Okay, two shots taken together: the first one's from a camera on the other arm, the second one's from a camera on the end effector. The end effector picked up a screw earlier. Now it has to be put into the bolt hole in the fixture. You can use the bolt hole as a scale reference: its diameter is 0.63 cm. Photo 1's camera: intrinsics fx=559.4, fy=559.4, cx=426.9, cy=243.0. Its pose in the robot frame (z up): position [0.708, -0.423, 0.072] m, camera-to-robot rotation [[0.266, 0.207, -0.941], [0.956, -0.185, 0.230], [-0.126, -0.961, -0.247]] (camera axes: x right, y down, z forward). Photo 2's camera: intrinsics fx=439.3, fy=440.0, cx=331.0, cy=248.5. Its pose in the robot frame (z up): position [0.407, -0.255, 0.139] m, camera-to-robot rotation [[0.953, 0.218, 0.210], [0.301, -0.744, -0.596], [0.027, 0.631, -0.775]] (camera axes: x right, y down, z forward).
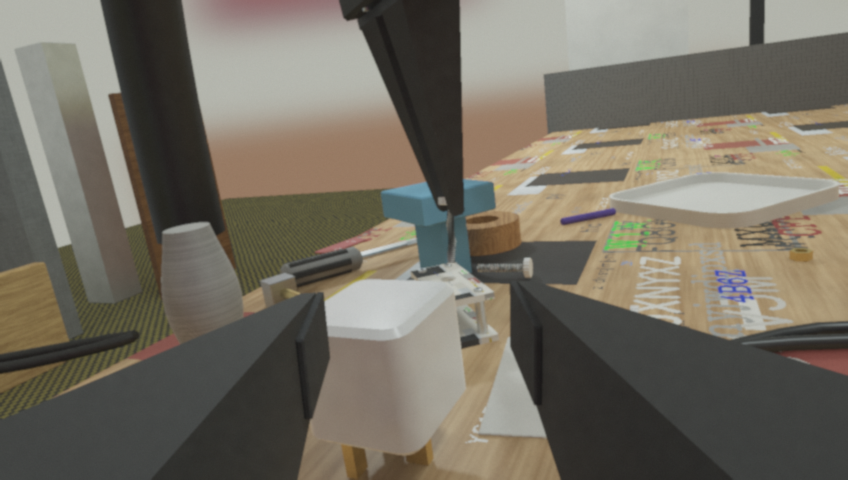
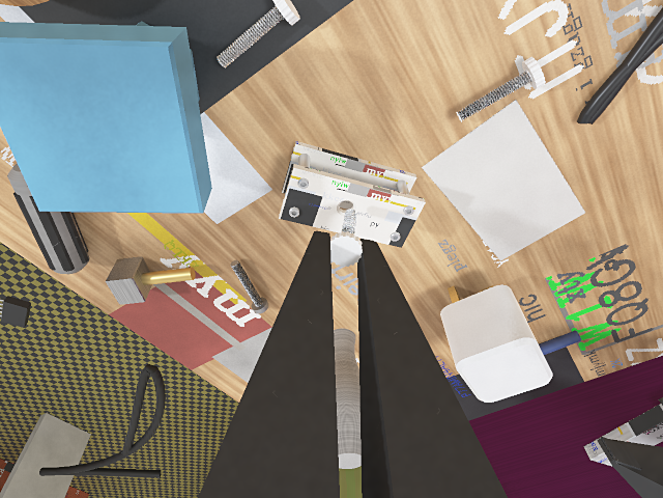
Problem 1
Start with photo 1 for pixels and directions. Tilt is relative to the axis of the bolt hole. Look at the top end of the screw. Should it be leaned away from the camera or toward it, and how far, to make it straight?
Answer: Toward the camera, 13 degrees
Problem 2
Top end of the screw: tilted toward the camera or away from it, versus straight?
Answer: Away
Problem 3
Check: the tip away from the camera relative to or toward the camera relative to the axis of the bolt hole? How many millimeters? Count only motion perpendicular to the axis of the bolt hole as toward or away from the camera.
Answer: away, 0.1 mm
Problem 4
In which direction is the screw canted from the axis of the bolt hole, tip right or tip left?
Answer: left
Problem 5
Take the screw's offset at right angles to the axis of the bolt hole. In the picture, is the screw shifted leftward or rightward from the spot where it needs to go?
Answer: It's shifted rightward.
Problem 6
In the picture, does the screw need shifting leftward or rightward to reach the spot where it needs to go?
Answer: It needs shifting leftward.
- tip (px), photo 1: x=451, y=263
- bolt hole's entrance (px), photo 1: x=448, y=279
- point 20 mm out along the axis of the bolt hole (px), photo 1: x=443, y=240
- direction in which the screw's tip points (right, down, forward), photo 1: [0.03, 1.00, 0.03]
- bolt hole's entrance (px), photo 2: x=346, y=208
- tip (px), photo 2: x=351, y=213
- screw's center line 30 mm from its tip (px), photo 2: x=345, y=247
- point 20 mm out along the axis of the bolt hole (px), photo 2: x=349, y=237
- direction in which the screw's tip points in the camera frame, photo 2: [0.11, -0.46, 0.88]
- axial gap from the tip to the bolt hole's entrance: 7.7 mm
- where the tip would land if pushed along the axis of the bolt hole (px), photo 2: x=350, y=203
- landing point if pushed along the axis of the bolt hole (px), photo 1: x=453, y=278
